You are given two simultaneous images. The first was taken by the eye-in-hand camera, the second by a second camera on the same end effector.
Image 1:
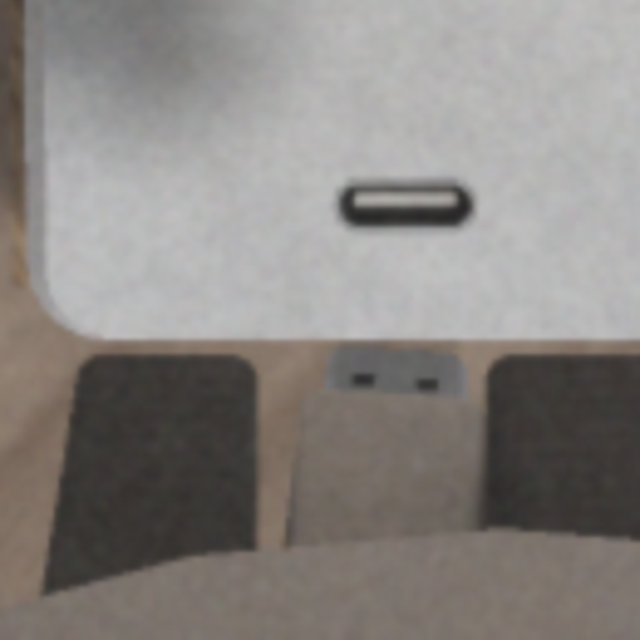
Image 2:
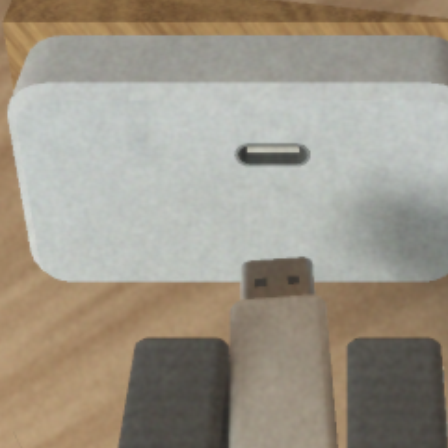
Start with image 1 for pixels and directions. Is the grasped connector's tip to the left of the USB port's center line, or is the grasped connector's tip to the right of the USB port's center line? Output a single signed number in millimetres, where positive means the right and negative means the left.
-1.5
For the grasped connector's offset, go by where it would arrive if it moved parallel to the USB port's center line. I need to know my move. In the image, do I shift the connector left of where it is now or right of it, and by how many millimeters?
Right of it, 1.5 mm
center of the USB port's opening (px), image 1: [405, 205]
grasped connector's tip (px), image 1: [397, 365]
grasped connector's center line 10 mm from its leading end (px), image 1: [390, 483]
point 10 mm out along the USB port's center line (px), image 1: [415, 296]
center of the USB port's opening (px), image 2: [272, 154]
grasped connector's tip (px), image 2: [276, 264]
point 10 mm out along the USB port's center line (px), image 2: [267, 216]
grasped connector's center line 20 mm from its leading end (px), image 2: [282, 429]
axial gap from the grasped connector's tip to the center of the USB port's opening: 16.9 mm
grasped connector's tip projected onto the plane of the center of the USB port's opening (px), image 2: [284, 155]
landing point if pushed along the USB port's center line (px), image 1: [383, 203]
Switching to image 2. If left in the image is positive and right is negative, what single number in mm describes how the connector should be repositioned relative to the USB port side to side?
+1.5 mm
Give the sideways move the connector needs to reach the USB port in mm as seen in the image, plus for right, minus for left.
-1.5 mm
